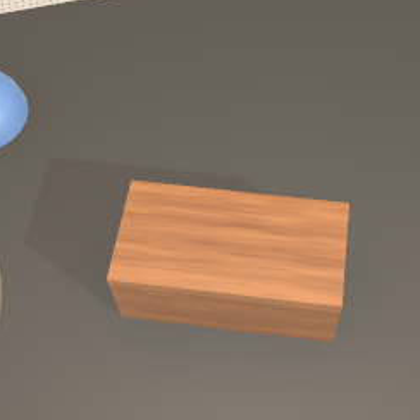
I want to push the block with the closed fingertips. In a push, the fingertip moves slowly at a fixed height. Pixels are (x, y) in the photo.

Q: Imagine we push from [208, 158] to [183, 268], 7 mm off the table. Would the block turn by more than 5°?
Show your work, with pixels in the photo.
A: In the photo, it goes mostly down.
The center of mass is at [232, 261]. Projected to the push's height, it's at [233, 273].
The push's line passes left of the center of mass.
Pushing down, left of the center of mass, turns it counterclockwise.
Answer: Yes
